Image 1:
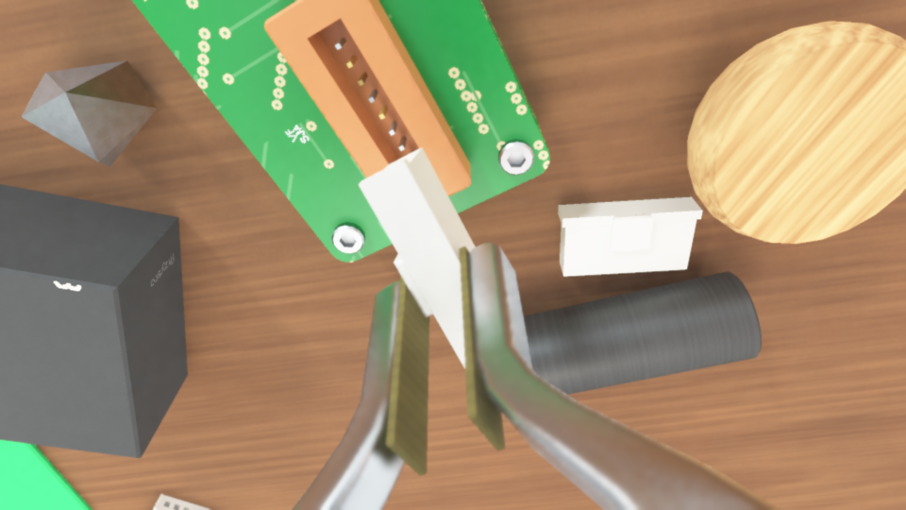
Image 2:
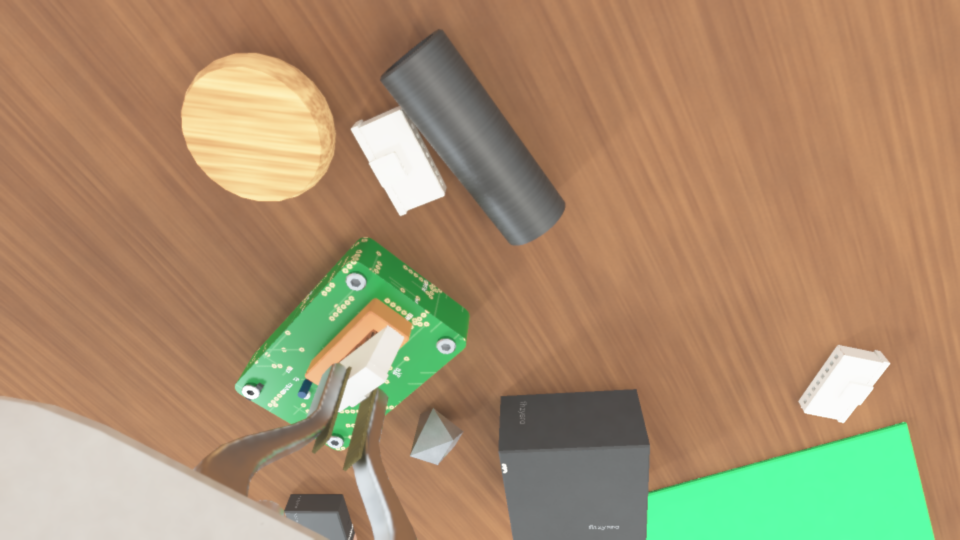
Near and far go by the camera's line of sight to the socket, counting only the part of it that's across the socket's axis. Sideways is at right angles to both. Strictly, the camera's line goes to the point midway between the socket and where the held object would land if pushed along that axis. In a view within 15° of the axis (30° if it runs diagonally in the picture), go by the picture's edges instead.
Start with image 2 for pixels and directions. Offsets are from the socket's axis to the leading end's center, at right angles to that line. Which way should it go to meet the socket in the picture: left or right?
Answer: Left

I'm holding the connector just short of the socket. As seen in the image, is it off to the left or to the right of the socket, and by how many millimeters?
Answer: To the right, 3 mm

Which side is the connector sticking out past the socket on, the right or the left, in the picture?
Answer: right

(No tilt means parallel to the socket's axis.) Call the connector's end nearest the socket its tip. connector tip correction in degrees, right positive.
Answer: -7

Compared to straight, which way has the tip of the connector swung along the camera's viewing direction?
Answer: Toward the camera

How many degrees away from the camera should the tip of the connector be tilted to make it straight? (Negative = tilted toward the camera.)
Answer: 12°

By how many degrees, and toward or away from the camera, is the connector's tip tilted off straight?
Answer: 12 degrees, toward the camera.

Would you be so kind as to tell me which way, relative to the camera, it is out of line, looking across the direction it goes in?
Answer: Toward the camera
